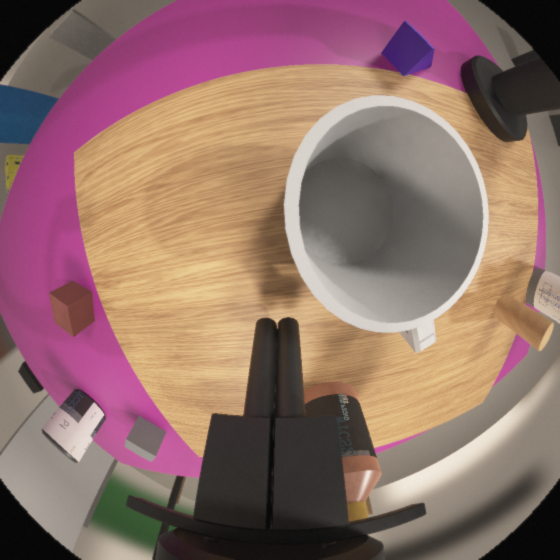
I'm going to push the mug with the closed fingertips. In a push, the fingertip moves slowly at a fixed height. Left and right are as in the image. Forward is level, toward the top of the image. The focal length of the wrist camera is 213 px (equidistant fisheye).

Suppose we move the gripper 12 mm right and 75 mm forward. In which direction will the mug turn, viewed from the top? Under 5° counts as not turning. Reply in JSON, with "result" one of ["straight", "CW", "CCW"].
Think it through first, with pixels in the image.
The push goes from (277, 326) to (300, 198).
In the image, it goes mostly up.
The center of mass is at (367, 223). Projected to the push's height, it's at (355, 221).
The push's line passes left of the center of mass.
Pushing up, left of the center of mass, turns it clockwise.
Answer: {"result": "CW"}
